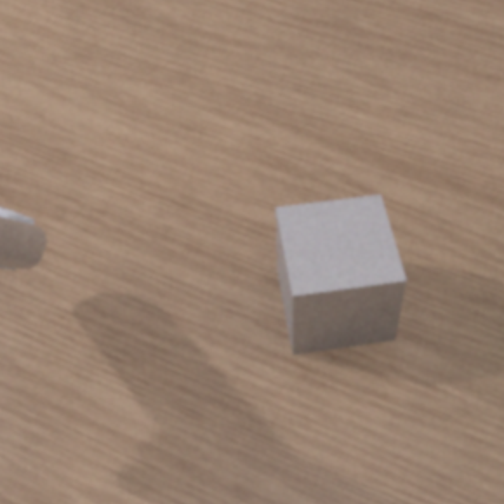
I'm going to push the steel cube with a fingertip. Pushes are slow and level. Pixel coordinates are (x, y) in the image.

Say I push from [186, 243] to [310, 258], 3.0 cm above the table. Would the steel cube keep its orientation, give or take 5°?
Yes.
